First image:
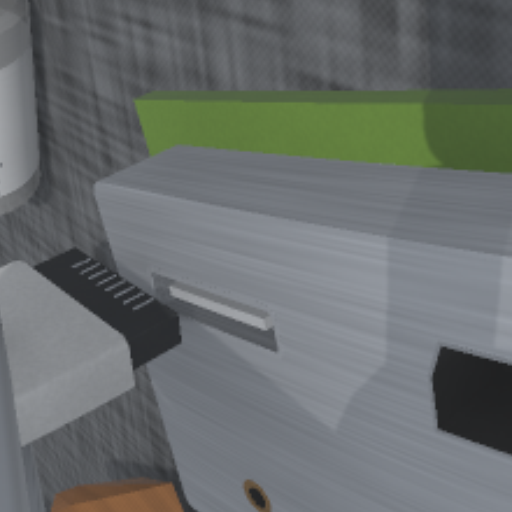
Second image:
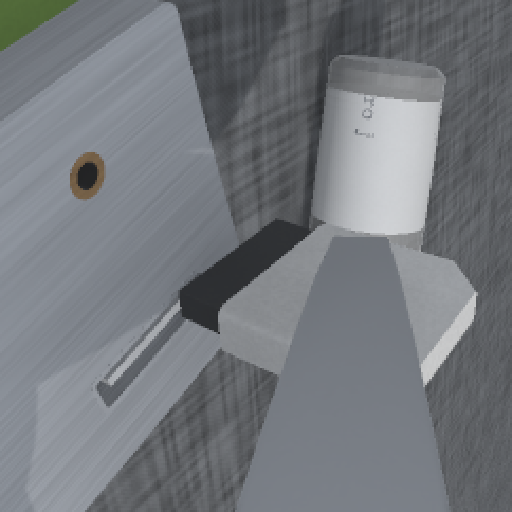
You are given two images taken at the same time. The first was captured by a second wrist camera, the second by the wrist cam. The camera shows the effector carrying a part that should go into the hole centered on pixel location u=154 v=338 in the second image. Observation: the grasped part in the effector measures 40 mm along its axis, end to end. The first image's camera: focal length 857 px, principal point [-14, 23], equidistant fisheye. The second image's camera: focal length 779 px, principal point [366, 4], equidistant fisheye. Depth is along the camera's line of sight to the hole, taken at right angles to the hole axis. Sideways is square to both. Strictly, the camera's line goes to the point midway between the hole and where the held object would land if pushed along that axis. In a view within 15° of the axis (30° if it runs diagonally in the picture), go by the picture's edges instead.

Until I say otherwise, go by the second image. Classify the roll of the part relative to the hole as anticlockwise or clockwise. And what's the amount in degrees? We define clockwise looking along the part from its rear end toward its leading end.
12.8 degrees clockwise
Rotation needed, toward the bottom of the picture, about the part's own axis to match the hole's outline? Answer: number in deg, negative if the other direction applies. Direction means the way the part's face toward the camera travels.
+12.8
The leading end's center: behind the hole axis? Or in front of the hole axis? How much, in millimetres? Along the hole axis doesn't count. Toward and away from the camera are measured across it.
9.8 mm behind
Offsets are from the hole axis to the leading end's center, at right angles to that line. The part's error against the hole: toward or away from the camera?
Away
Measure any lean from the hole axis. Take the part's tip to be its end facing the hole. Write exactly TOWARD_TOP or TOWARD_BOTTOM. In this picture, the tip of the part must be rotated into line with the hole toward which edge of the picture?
TOWARD_BOTTOM
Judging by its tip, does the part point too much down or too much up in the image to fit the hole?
up
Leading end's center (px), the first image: [125, 291]
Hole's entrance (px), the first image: [209, 309]
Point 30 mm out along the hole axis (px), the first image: [15, 412]
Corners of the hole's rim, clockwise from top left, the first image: [150, 271], [269, 312], [279, 353], [160, 306]
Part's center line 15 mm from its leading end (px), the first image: [42, 333]
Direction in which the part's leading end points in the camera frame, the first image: [0.87, -0.29, 0.39]
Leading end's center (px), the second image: [231, 264]
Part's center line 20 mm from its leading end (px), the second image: [330, 302]
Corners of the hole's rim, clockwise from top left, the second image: [199, 270], [207, 294], [107, 409], [94, 386]
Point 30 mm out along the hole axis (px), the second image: [315, 404]
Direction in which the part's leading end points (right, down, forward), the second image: [-0.87, -0.14, 0.47]
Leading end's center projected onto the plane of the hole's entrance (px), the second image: [220, 261]
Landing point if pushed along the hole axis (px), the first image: [138, 285]
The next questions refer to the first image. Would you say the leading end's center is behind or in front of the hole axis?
Behind
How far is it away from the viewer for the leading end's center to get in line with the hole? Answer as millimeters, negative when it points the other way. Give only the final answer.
-17.3
